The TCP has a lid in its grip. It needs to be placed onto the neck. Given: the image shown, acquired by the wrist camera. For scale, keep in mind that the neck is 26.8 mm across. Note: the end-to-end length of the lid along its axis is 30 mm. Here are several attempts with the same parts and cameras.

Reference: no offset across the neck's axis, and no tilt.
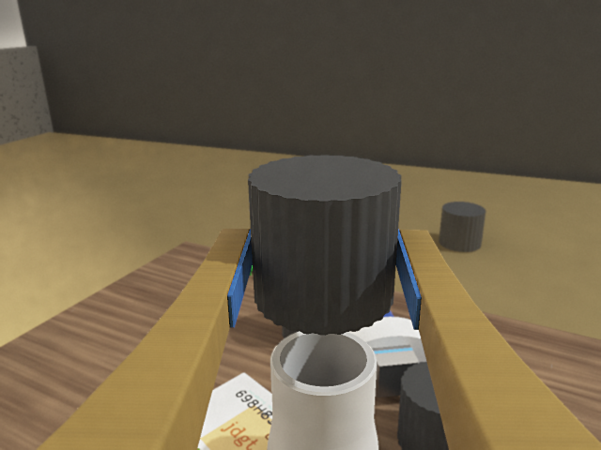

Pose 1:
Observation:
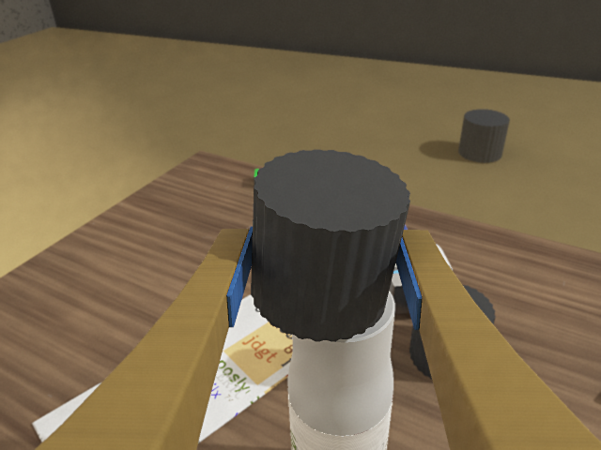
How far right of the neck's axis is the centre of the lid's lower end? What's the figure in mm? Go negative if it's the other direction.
-6
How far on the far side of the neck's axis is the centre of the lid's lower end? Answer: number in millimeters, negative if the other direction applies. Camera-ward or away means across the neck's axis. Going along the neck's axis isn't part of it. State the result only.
-3
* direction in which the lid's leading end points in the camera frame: [-0.09, 0.82, 0.57]

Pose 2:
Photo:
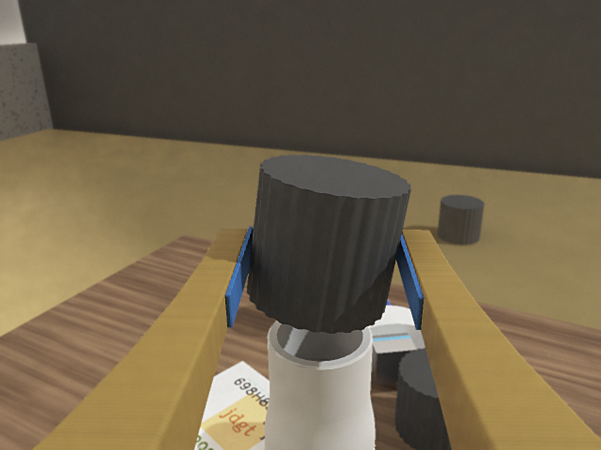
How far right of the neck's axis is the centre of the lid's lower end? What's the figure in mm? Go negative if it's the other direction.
-1
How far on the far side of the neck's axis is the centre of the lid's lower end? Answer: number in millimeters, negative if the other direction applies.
-4
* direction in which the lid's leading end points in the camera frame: [-0.14, 0.93, 0.34]

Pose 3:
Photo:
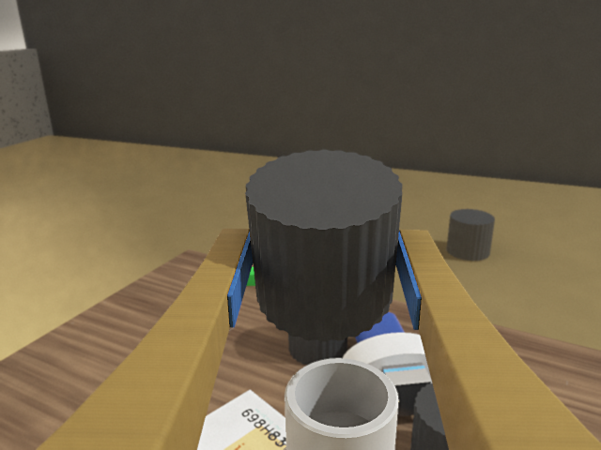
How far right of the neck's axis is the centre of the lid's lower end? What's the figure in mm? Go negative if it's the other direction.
-4
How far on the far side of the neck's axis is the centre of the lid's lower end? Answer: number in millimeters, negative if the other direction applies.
12
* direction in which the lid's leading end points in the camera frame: [0.02, 0.83, 0.56]

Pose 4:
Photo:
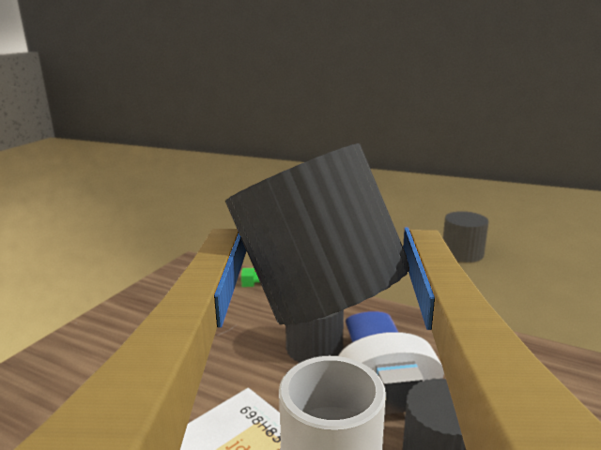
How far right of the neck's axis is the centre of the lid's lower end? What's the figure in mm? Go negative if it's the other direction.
2
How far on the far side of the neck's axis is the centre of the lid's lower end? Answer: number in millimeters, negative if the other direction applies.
-1
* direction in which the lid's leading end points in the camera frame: [0.39, 0.92, 0.04]

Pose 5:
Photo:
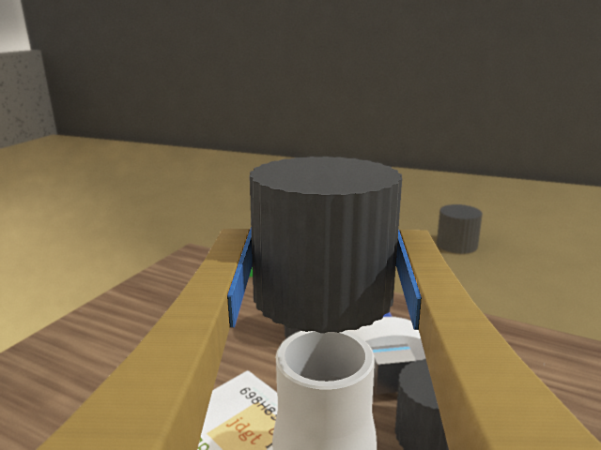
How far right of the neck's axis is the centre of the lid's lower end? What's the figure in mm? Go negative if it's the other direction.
-1
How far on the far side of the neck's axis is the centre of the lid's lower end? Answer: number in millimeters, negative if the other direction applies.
-9
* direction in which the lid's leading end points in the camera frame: [-0.01, 0.94, 0.34]

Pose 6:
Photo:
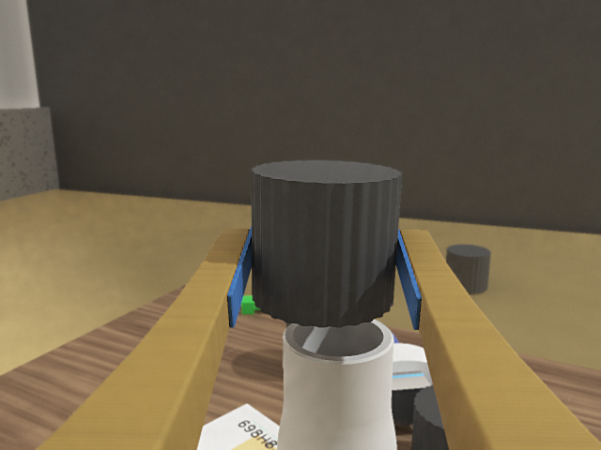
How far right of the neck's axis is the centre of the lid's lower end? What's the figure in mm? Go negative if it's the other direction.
-4
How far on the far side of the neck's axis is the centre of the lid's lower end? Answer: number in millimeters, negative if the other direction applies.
-2
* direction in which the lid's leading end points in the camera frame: [-0.02, 0.97, 0.25]

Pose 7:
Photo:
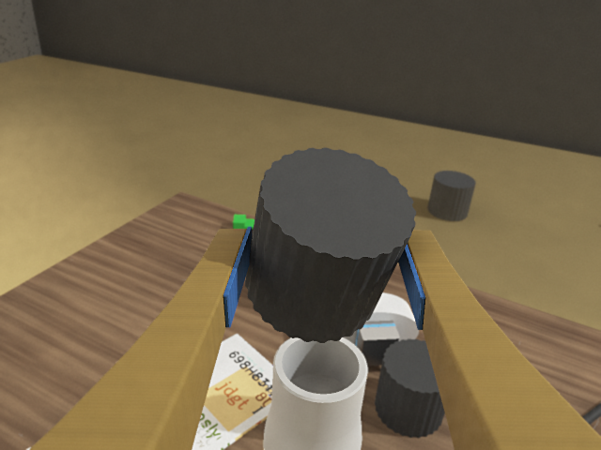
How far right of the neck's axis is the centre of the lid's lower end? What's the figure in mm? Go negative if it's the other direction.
-4
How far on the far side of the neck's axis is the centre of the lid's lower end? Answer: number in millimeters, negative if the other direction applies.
-3
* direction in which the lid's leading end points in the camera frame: [-0.19, 0.69, 0.70]
